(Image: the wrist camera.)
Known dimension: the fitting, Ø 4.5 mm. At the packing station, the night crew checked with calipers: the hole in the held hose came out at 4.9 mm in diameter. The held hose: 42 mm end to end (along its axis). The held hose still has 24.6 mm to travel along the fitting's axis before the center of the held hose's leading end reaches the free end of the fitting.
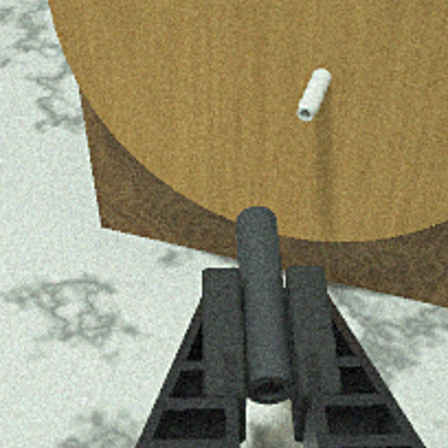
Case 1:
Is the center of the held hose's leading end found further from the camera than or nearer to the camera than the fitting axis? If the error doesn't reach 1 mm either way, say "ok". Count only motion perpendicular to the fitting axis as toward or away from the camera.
Further
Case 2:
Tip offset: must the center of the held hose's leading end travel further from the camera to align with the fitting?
No
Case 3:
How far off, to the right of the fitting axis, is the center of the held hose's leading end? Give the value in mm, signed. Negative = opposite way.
-0.2
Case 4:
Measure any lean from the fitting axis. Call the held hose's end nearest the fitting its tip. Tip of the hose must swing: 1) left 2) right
2
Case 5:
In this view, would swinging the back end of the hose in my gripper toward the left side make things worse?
No
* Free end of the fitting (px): (305, 114)
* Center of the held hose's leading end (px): (256, 220)
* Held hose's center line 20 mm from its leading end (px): (261, 293)
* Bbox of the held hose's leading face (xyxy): [235, 205, 276, 235]
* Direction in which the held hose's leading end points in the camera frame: [-0.01, -0.74, 0.67]
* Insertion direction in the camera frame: [0.33, -0.70, 0.63]
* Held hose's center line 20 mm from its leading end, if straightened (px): (224, 289)
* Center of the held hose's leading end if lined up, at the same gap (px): (273, 185)
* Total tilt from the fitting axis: 20°
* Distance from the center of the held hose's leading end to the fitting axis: 10.4 mm
